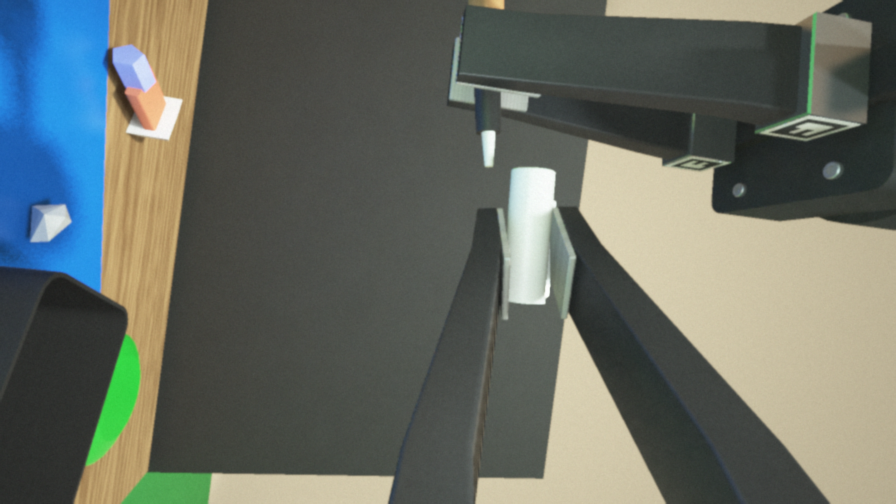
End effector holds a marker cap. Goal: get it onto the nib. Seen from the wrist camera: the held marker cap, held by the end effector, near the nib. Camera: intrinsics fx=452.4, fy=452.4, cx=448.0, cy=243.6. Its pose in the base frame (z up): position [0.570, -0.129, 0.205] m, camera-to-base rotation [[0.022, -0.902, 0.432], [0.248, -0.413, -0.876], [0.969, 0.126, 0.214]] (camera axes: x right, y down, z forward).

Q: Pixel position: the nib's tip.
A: (488, 166)
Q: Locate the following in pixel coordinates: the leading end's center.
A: (533, 170)
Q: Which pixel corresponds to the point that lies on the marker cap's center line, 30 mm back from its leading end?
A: (524, 279)
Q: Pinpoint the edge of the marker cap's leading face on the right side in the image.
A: (555, 172)
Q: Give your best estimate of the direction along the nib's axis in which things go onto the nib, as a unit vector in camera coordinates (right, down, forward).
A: [-0.02, -1.00, 0.03]
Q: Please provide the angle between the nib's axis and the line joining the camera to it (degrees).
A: 79°
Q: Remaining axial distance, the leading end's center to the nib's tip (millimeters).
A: 2.8 mm
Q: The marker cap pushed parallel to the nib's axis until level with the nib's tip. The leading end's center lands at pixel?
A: (533, 160)
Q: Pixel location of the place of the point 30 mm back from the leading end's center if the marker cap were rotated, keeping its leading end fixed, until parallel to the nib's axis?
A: (535, 279)
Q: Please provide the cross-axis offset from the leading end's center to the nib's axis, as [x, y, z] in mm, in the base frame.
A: [2.2, -8.8, -9.8]
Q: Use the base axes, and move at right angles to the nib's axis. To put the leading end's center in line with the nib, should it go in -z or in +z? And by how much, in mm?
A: -z, 9.8 mm
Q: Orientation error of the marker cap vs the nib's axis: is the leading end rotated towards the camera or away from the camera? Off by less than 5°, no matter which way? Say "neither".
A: neither
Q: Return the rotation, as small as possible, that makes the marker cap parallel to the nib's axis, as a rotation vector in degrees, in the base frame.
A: [-2, 4, -3]
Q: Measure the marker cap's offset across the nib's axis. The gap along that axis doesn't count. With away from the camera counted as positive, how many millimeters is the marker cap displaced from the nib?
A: -4.9 mm
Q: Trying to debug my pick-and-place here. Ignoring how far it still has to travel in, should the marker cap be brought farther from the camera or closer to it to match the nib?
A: Farther
